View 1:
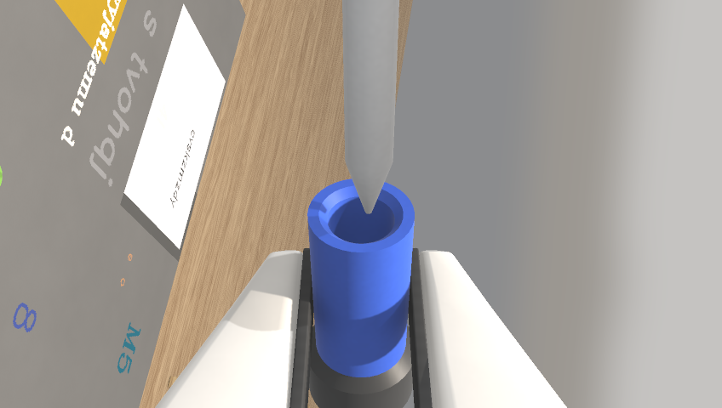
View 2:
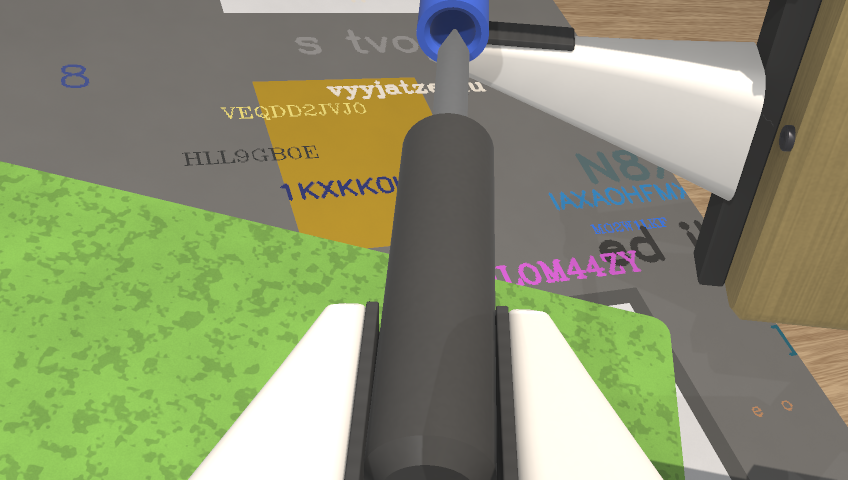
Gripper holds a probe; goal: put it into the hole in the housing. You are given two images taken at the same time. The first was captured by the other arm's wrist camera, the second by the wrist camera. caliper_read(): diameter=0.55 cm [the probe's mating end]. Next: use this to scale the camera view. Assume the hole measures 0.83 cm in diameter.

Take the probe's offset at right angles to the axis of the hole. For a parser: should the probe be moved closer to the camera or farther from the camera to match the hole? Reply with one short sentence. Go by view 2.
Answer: It should be moved farther from the camera.
